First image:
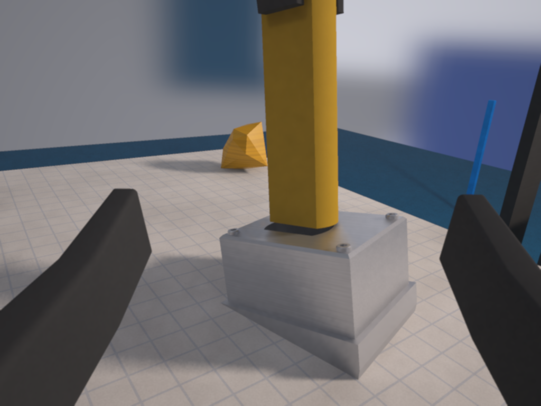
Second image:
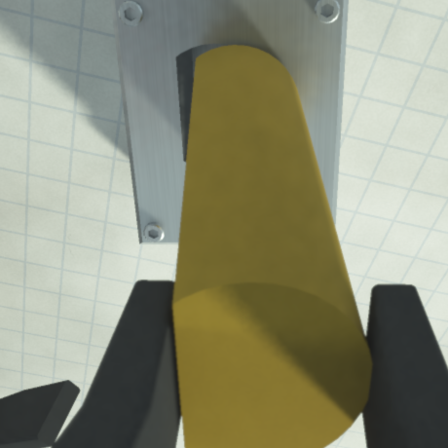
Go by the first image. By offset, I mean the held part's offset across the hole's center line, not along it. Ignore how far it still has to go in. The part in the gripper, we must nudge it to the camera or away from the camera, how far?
To the camera, 4.4 mm.
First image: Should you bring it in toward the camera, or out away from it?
In toward the camera
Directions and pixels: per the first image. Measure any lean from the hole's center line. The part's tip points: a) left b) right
a
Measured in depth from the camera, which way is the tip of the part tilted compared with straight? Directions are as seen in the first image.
Toward the camera
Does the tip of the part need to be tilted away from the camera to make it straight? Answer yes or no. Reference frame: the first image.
yes
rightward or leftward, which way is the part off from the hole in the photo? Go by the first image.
rightward
